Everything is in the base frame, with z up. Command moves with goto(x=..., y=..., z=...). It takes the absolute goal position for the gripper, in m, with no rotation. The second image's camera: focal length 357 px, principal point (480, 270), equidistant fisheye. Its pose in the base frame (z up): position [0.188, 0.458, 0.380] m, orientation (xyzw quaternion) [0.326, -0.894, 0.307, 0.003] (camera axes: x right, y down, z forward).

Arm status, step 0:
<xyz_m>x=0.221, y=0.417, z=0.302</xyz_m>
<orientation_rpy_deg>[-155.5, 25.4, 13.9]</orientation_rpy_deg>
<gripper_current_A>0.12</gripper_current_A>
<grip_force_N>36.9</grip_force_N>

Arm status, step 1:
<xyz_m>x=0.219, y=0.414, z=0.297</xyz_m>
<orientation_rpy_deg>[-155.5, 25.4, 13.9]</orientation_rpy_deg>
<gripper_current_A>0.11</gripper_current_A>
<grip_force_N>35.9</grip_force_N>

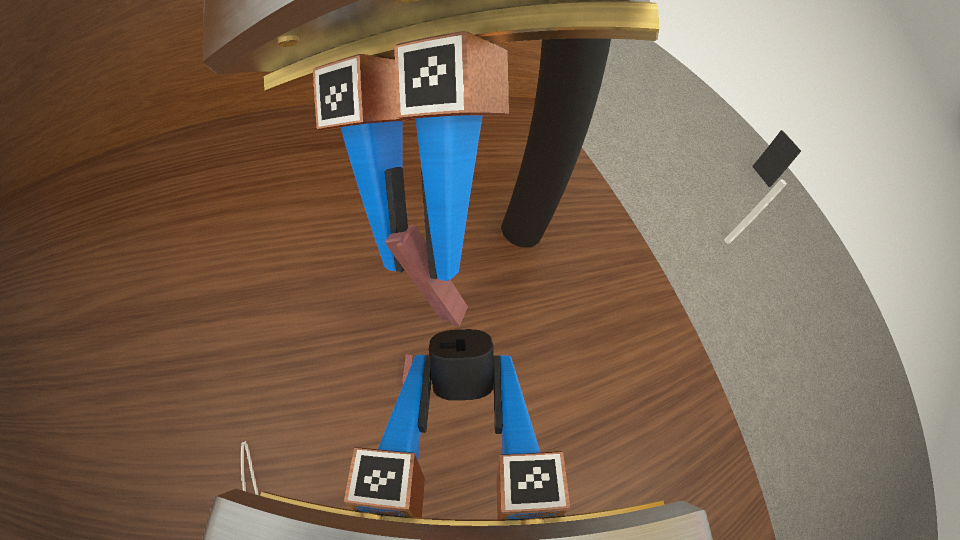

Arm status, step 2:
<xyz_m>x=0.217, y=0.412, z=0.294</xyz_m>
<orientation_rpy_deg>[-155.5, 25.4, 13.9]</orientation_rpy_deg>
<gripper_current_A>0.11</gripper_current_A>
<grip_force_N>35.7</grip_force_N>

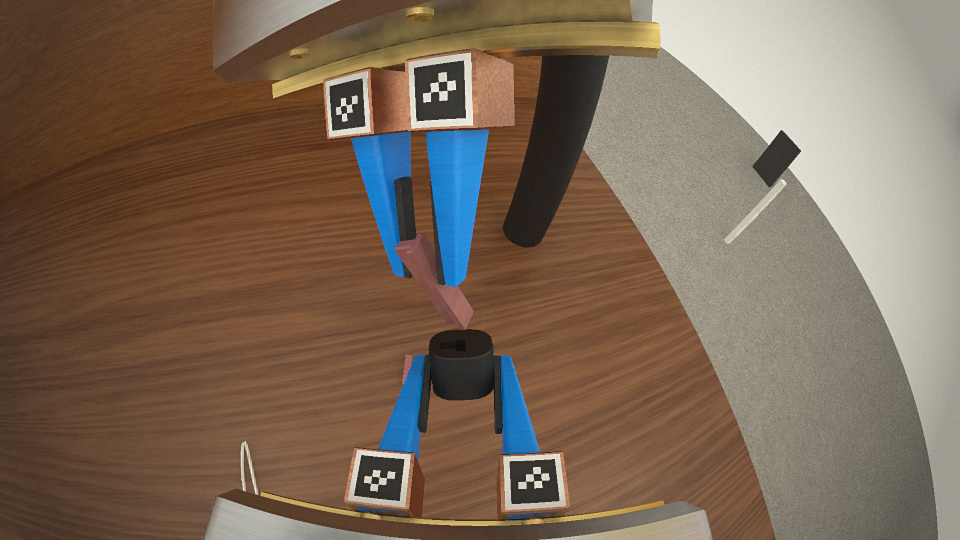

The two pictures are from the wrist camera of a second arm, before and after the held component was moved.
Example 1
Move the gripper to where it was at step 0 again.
goto(x=0.221, y=0.417, z=0.302)
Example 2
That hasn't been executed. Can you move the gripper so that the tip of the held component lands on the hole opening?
goto(x=0.215, y=0.417, z=0.287)
